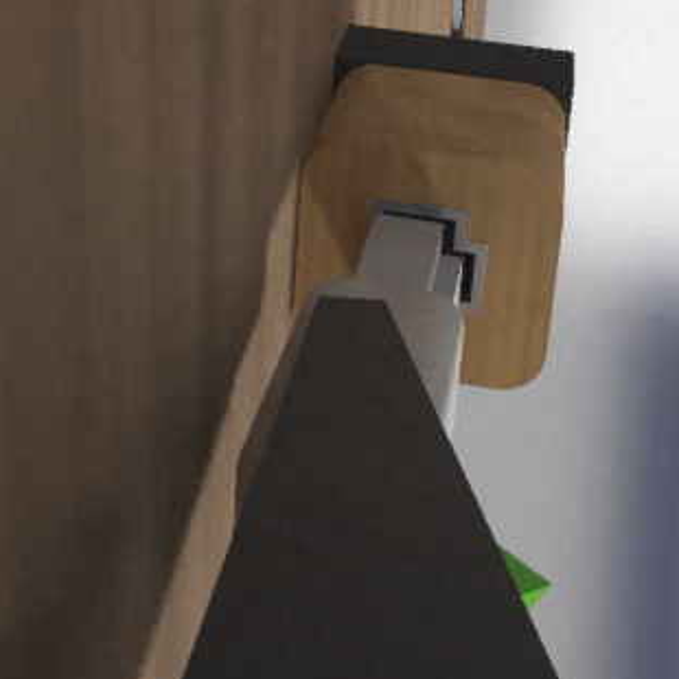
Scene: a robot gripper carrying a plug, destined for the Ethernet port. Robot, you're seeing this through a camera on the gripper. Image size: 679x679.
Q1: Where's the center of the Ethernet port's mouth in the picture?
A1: (415, 269)
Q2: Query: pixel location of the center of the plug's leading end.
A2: (405, 270)
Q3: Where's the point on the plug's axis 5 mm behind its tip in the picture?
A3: (398, 296)
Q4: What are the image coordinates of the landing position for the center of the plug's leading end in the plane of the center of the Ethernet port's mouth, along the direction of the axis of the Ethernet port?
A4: (406, 268)
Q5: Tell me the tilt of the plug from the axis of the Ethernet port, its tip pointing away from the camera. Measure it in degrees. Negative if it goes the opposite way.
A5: +1
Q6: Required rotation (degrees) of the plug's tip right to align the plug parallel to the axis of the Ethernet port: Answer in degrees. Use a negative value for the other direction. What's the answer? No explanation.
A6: -2
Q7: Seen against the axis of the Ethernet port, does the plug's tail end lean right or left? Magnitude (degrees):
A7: Left, 2°
